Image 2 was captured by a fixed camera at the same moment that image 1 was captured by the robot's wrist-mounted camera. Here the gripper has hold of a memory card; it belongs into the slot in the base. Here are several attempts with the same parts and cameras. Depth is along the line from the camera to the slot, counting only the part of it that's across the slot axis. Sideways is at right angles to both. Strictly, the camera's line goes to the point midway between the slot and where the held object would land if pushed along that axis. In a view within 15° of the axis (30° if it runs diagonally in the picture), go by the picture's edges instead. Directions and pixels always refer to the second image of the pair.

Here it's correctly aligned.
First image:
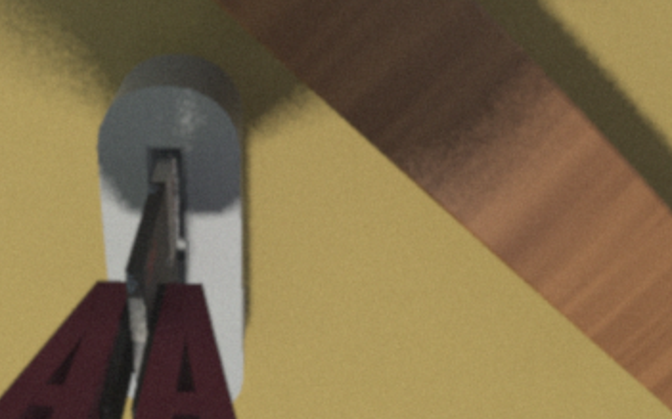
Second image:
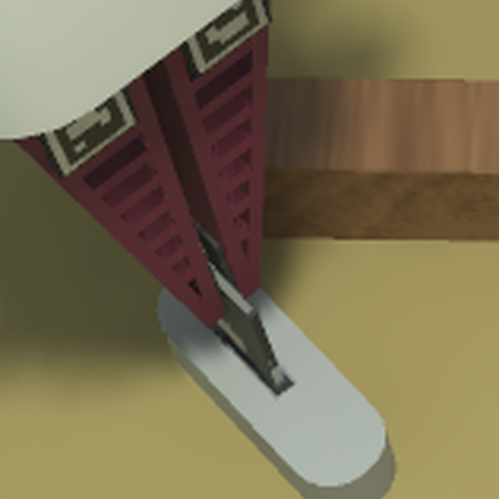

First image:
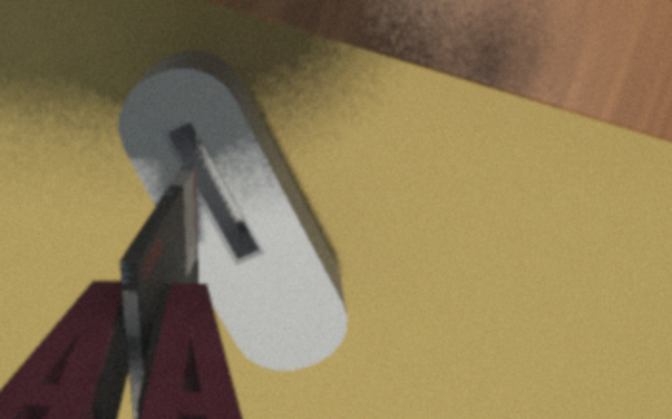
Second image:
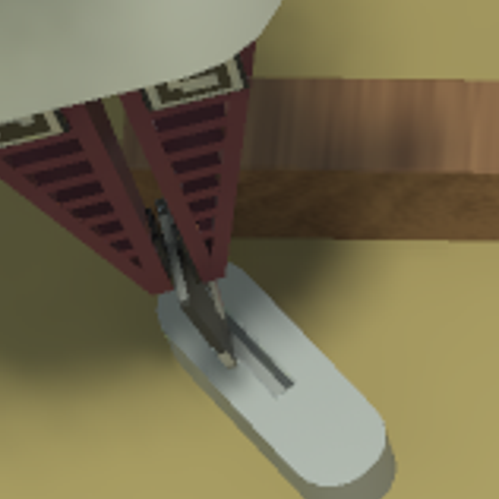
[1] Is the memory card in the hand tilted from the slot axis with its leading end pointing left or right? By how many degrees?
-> right, 7 degrees
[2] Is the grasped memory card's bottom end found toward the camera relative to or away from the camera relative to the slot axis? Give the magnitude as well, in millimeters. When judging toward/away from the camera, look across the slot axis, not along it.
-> toward, 1 mm
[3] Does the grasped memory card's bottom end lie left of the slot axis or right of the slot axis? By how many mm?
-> left, 2 mm
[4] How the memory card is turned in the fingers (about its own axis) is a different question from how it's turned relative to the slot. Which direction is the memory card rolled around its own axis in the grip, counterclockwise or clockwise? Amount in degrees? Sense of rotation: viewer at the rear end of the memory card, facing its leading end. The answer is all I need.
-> 0 degrees
